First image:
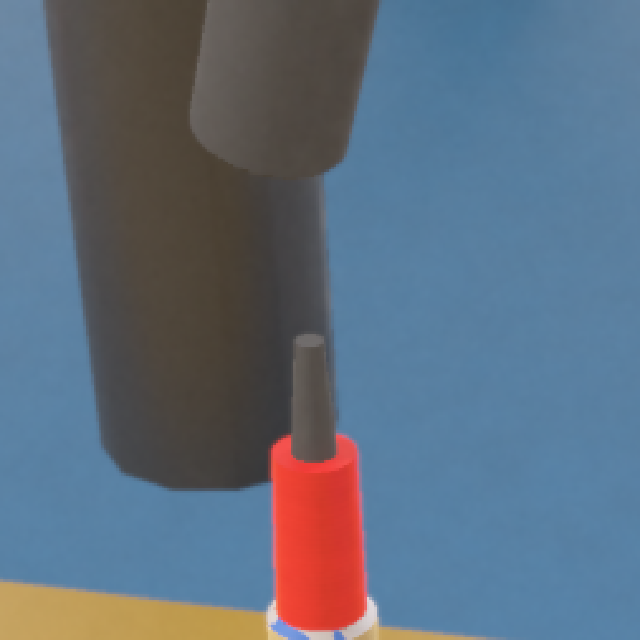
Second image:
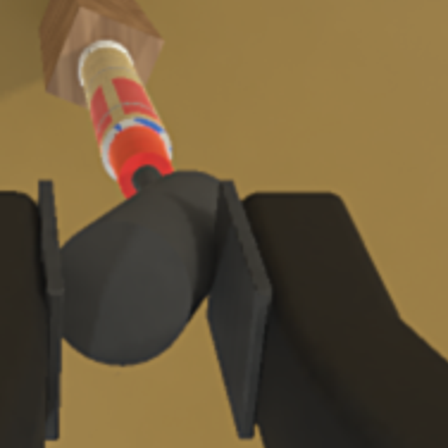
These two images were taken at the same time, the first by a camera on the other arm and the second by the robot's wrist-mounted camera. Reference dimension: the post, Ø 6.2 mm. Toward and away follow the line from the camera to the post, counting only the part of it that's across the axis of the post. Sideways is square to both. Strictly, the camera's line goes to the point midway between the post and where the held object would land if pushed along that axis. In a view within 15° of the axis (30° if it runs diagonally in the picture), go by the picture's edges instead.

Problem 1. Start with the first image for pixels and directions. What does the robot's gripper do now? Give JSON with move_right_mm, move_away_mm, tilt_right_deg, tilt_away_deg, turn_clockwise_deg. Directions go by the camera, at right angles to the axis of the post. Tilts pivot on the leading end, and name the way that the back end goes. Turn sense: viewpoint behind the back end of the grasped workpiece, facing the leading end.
{"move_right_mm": 1.9, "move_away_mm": 0.6, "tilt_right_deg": -12, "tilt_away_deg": 11, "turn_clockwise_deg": 0}

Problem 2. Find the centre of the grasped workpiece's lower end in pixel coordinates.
(268,135)

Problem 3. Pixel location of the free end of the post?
(309,340)

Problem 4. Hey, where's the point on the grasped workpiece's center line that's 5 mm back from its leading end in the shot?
(282,62)

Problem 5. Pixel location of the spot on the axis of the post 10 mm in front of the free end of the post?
(302,192)

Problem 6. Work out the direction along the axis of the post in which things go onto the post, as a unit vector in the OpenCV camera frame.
[-0.02, 0.82, 0.57]

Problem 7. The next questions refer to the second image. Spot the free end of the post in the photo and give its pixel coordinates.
(154,199)

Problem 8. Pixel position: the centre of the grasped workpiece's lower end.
(188,225)

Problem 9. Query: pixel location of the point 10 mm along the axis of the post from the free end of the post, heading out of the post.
(164,227)

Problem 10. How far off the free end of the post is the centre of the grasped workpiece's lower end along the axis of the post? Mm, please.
14 mm

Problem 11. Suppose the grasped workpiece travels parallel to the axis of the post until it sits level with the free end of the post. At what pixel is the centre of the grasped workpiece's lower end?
(171,186)

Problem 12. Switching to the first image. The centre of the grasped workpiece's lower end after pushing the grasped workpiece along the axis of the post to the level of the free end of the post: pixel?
(279,345)

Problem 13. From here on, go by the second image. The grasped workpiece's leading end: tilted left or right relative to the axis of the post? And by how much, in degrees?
11° right
